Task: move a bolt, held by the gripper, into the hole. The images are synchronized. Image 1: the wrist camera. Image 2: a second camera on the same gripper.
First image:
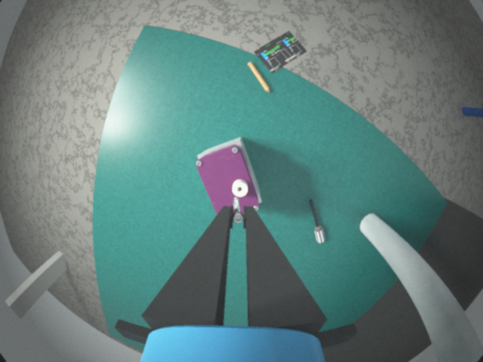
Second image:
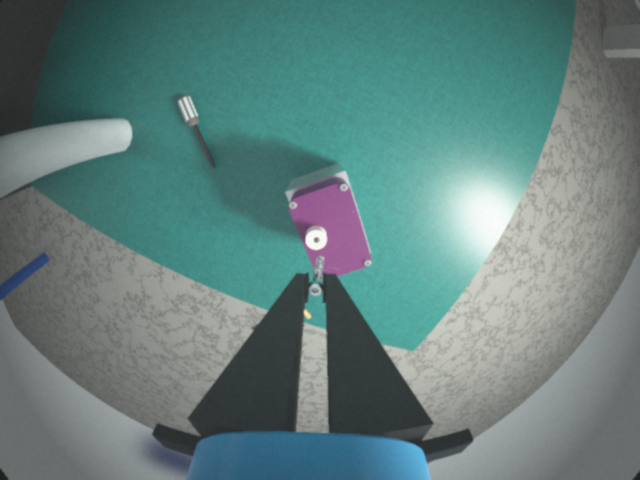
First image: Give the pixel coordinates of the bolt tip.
(235, 199)
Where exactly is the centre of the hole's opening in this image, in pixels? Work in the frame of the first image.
(239, 189)
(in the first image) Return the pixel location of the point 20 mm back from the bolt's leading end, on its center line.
(236, 207)
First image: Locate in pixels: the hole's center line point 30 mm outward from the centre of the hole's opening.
(239, 198)
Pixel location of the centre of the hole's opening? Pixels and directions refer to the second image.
(316, 240)
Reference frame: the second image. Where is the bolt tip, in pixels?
(320, 258)
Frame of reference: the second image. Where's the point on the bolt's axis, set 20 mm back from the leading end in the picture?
(318, 271)
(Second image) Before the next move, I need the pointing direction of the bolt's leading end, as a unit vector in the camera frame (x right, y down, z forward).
[0.08, -0.40, 0.91]
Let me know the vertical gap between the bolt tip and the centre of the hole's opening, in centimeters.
3.49
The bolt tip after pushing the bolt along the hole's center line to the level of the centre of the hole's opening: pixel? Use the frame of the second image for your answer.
(319, 240)
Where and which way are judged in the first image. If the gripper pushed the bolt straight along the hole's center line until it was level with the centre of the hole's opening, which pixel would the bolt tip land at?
(237, 188)
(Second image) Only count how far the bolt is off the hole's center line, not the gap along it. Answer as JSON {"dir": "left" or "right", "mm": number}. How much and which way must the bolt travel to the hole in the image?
{"dir": "left", "mm": 3.1}
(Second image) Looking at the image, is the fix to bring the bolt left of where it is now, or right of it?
The fix is to bring it left.
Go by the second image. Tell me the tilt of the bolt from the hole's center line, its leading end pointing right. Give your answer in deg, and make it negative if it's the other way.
6
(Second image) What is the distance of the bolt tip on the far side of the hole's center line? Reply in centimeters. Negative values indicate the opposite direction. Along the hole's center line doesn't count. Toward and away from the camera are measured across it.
0.08
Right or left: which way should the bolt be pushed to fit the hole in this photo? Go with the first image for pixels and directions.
It should be pushed to the right.
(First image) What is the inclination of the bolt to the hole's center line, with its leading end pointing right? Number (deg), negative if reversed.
-6
